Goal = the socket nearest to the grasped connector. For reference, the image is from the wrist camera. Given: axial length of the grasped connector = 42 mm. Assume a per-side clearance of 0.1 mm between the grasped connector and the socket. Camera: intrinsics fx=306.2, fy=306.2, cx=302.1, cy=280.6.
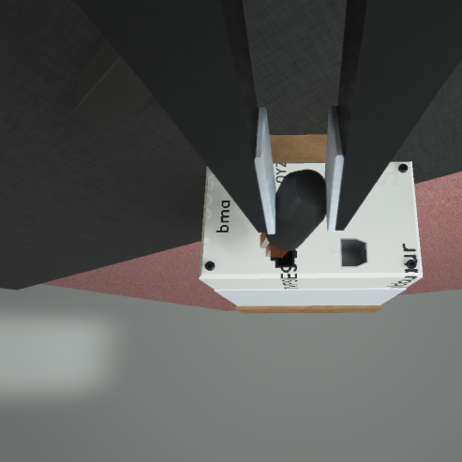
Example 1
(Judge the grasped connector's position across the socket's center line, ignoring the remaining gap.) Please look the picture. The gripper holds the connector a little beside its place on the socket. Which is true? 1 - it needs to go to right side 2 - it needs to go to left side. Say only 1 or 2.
1

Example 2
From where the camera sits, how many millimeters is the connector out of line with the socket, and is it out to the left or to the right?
3 mm, to the left

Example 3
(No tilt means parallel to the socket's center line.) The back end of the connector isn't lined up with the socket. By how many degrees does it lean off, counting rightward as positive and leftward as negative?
+20°

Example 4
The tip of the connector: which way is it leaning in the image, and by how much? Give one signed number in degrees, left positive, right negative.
20°

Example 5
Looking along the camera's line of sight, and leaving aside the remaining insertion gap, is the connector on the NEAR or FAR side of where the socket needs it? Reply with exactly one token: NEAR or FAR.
NEAR

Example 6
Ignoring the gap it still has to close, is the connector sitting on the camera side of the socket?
Yes

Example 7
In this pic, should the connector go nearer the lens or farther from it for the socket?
Farther
